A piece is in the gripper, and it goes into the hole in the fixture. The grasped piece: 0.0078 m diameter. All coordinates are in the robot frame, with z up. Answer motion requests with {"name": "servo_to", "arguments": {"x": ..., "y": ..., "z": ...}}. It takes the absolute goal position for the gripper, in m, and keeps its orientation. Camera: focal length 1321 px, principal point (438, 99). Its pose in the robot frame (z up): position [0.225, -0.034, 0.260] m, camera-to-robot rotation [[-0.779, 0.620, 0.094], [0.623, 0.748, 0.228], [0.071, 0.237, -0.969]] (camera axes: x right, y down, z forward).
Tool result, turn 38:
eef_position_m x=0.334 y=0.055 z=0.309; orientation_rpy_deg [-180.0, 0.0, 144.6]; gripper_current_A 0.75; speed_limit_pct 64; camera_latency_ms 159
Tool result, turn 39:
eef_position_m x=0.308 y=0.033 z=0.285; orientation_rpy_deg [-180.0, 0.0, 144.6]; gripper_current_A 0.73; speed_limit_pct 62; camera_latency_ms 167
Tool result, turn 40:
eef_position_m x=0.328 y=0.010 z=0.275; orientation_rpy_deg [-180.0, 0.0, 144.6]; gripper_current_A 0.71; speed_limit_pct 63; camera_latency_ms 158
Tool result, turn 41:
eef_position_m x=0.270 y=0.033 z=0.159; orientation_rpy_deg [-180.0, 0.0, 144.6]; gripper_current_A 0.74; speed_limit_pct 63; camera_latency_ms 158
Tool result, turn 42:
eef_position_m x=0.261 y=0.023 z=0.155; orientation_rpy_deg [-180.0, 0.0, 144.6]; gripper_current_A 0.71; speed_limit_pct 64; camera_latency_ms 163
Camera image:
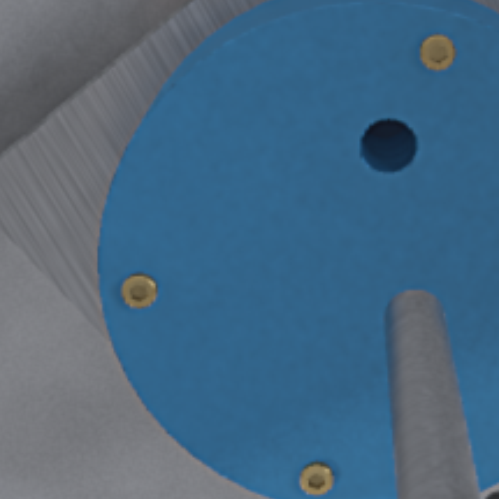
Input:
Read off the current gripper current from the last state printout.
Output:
0.71 A
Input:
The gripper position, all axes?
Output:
x=0.261 y=0.023 z=0.155
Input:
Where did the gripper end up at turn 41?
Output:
x=0.270 y=0.033 z=0.159
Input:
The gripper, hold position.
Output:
{"name": "servo_to", "arguments": {"x": 0.261, "y": 0.023, "z": 0.155}}
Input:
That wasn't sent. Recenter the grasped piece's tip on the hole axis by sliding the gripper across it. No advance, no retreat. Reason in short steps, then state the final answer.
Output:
Now at x=0.261 y=0.023 z=0.155
Move by x=0.001 y=0.000 z=0.000
x: 0.261 + 0.001 = 0.262
y: 0.023 + 0.000 = 0.023
z: 0.155 + 0.000 = 0.155
Final answer: {"name": "servo_to", "arguments": {"x": 0.262, "y": 0.023, "z": 0.155}}
